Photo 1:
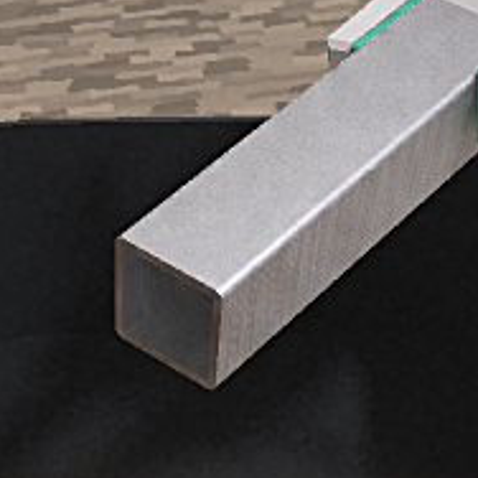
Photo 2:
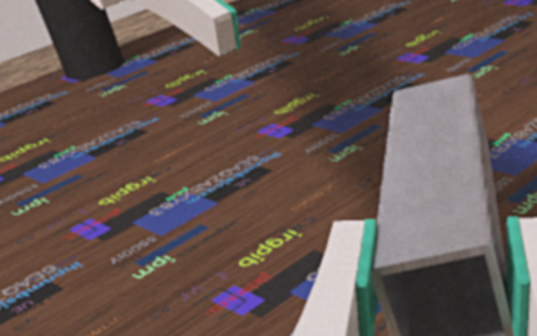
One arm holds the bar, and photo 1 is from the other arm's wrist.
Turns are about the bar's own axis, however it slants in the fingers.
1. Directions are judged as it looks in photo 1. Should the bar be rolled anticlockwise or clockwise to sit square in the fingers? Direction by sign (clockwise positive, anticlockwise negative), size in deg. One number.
-12.7
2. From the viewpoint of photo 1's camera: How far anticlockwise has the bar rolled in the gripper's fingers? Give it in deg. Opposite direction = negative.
-12.7
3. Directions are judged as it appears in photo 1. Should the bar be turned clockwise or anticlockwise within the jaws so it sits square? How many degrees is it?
Anticlockwise, 12.7°
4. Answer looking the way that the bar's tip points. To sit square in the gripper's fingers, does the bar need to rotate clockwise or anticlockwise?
Clockwise
